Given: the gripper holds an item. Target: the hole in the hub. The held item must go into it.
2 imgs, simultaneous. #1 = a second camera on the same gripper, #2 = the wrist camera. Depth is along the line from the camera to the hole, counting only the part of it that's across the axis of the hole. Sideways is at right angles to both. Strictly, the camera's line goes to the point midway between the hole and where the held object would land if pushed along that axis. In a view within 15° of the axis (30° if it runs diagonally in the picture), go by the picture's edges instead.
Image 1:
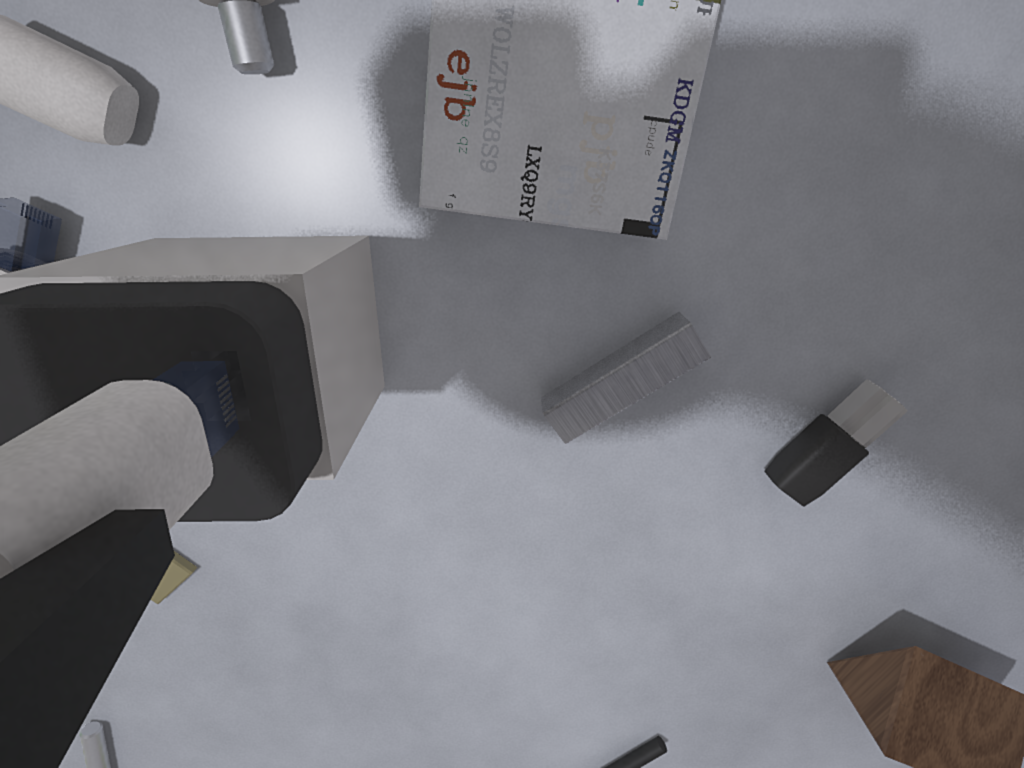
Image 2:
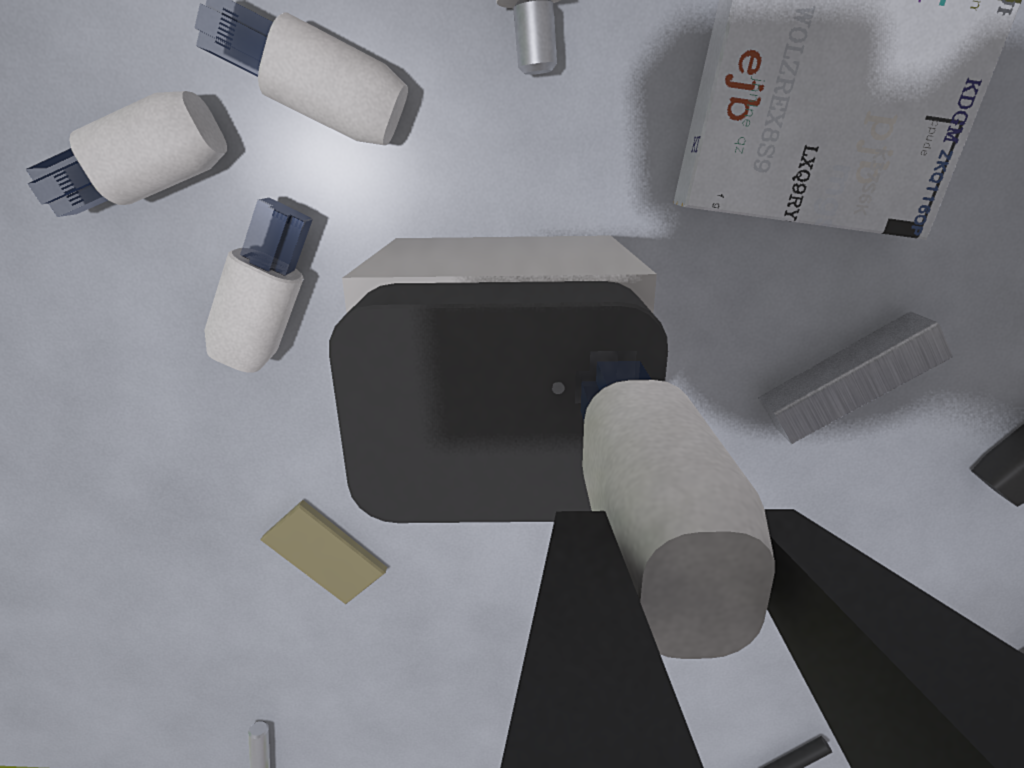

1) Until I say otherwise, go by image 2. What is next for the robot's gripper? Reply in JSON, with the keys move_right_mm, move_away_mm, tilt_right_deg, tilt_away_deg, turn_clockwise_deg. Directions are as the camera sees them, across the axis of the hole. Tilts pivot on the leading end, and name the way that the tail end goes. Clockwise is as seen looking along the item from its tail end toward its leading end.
{"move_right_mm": -0.2, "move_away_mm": 0.0, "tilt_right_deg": 0, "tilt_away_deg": 0, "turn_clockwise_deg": 0}
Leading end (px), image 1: (211, 395)
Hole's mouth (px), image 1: (221, 386)
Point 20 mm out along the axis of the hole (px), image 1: (148, 446)
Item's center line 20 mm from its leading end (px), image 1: (133, 459)
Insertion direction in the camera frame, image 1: [0.00, -0.38, 0.92]
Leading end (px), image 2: (616, 395)
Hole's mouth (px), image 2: (611, 386)
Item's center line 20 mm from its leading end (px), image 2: (644, 459)
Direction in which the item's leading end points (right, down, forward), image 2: [0.00, -0.38, 0.92]
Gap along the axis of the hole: 3.5 mm
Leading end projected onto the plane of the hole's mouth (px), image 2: (612, 386)
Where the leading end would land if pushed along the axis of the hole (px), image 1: (222, 386)

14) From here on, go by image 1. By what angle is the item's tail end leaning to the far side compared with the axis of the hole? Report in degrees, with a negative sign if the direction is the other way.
0

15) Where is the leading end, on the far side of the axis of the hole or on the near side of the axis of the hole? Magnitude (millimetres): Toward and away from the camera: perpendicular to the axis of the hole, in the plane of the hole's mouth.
0.1 mm to the near side
